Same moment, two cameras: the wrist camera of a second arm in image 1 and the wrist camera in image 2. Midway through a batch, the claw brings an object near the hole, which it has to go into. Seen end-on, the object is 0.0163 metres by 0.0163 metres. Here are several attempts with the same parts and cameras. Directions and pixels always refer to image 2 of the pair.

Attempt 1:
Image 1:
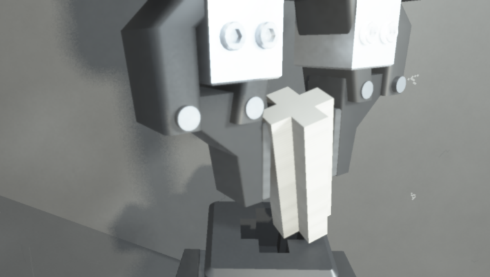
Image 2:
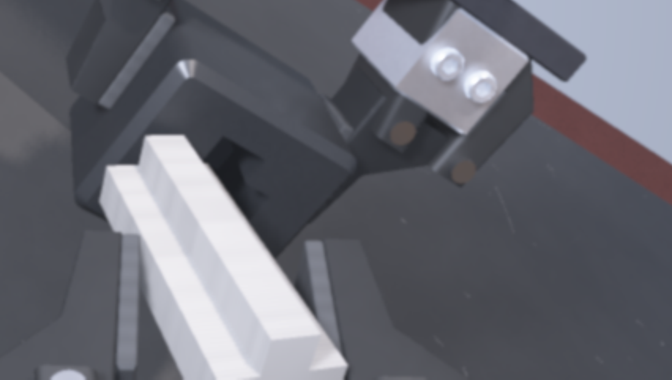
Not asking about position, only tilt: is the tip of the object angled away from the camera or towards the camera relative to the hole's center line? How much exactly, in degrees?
3 degrees towards
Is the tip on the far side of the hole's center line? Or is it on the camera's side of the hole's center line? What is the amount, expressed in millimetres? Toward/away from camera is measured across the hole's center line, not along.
5.5 mm to the camera's side
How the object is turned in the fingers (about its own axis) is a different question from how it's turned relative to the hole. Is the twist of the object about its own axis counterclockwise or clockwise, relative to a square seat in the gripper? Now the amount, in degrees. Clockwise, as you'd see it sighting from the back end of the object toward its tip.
9 degrees clockwise
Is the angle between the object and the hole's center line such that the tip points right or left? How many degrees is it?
12 degrees left
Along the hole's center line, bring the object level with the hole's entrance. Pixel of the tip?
(152, 174)

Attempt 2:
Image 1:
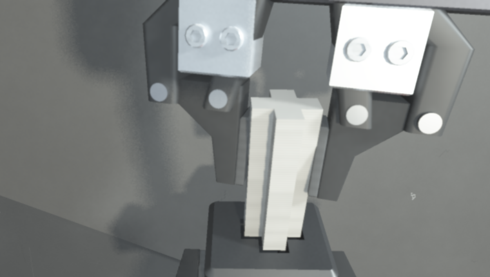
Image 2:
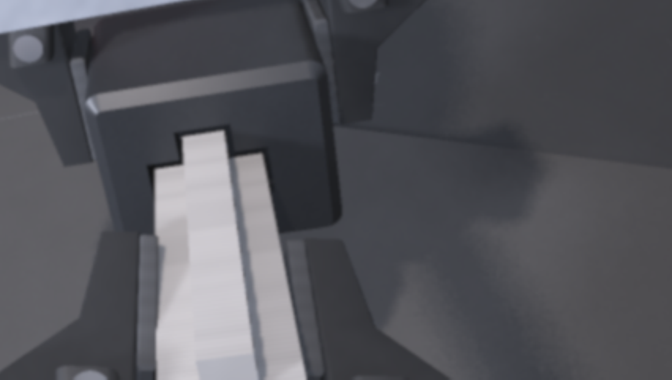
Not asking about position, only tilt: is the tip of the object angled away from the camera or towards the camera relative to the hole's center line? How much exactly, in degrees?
0 degrees
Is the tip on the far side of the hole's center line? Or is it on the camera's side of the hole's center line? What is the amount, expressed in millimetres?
0.2 mm to the camera's side
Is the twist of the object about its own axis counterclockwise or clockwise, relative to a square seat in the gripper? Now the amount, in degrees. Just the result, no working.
13 degrees counterclockwise
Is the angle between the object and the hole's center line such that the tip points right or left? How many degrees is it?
0 degrees
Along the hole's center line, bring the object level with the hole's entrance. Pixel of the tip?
(211, 177)

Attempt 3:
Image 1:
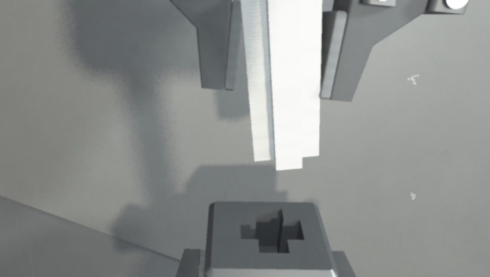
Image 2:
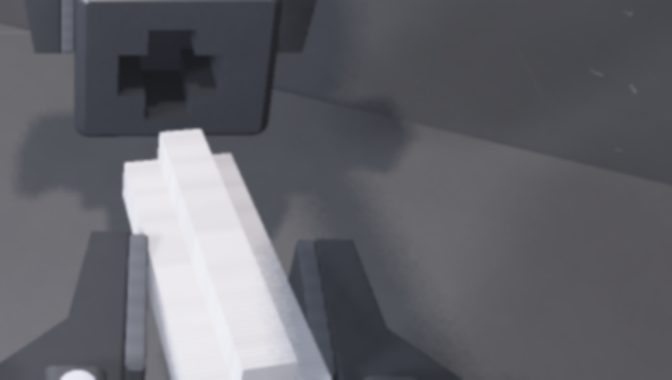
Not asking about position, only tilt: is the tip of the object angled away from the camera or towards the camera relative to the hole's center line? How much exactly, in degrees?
4 degrees towards
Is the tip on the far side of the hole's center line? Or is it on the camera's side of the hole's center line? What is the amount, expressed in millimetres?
1.0 mm to the far side
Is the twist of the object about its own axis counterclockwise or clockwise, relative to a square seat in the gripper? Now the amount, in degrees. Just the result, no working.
0 degrees
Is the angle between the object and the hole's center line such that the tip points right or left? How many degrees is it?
6 degrees left
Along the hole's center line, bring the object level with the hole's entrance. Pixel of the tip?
(160, 82)

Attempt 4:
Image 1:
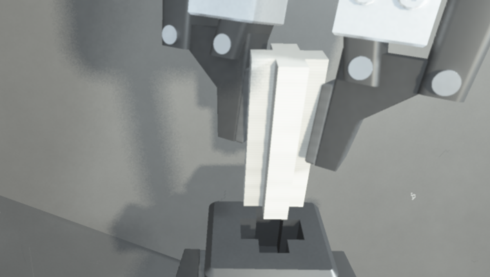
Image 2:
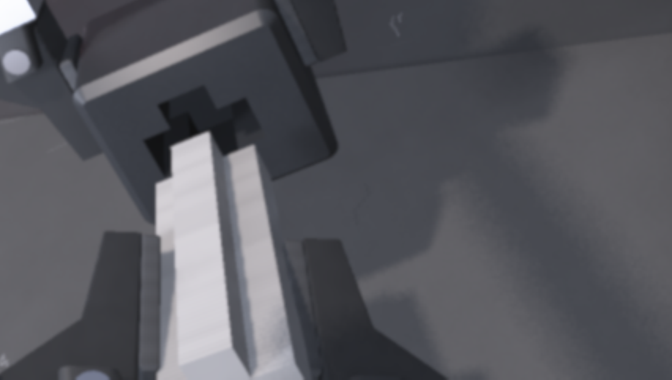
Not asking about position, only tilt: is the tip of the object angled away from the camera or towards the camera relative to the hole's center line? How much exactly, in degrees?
0 degrees
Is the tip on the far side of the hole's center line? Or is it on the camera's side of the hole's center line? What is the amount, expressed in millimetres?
0.2 mm to the camera's side
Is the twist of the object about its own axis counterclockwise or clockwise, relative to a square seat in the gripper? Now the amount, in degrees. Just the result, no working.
29 degrees counterclockwise
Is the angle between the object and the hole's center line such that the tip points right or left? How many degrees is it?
0 degrees
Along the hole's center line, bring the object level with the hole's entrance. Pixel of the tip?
(208, 137)

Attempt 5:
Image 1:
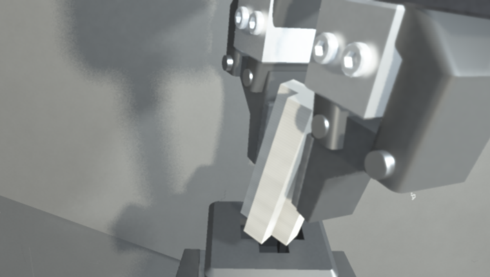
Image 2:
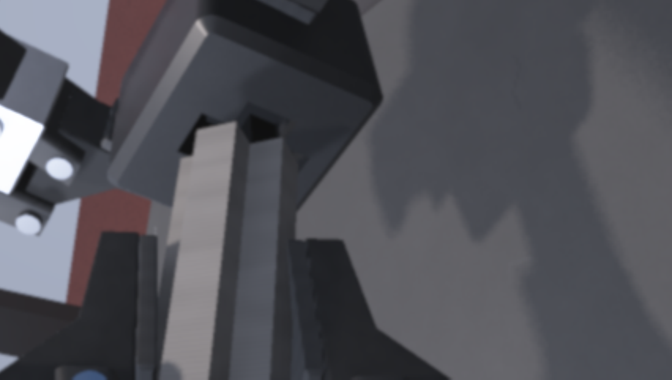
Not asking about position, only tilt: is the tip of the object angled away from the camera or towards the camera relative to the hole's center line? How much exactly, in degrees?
9 degrees towards
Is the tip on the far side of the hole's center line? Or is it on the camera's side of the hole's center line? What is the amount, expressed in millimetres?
1.9 mm to the camera's side
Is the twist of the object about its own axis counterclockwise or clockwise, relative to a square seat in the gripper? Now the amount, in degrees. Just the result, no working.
29 degrees counterclockwise
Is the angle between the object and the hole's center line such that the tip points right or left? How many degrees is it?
6 degrees right
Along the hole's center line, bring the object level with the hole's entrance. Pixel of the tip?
(238, 145)
